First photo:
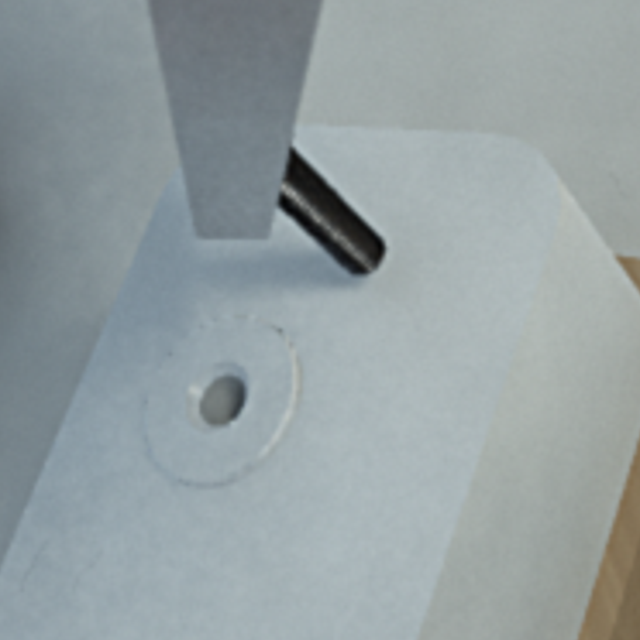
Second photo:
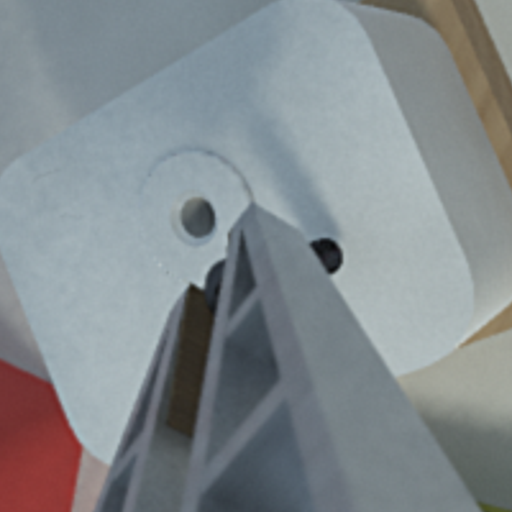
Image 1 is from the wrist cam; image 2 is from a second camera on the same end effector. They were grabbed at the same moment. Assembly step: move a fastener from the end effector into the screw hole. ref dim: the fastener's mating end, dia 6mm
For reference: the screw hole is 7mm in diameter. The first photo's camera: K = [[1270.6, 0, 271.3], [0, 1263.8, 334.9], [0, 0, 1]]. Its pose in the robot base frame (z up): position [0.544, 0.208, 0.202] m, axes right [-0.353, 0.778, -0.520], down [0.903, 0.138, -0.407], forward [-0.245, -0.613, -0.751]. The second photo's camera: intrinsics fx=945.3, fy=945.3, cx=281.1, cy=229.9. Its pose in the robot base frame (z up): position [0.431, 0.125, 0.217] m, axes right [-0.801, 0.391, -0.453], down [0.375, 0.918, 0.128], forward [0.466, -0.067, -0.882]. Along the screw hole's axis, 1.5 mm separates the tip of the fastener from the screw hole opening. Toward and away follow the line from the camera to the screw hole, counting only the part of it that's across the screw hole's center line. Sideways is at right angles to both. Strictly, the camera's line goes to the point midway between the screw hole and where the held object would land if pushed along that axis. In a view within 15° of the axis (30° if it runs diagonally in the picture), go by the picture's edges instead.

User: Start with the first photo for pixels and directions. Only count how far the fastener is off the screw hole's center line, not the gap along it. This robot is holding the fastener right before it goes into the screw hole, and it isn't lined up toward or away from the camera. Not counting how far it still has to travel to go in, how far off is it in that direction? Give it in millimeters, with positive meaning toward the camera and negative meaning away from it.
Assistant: +5.5 mm
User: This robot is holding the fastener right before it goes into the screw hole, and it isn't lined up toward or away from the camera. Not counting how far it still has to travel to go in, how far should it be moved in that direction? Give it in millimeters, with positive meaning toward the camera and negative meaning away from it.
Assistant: -5.5 mm
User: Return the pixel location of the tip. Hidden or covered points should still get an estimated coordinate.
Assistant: (365, 255)
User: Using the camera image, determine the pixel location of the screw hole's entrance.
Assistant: (217, 396)
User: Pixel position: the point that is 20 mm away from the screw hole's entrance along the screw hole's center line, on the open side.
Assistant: (118, 330)
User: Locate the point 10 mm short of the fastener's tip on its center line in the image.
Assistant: (325, 216)
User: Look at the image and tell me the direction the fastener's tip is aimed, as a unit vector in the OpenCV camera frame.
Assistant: [0.51, 0.40, 0.76]
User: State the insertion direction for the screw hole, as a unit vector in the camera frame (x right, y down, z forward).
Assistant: [0.52, 0.41, 0.75]
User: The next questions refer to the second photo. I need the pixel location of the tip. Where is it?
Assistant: (326, 256)
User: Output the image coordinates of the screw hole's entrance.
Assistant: (193, 218)
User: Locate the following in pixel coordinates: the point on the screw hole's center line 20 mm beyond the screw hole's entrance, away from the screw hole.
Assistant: (121, 234)
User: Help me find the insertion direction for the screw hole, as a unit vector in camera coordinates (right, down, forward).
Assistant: [0.45, -0.13, 0.88]
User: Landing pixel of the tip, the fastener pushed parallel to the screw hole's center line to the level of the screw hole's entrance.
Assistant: (330, 254)
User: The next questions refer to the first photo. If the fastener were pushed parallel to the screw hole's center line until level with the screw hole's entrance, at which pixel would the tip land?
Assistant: (371, 261)
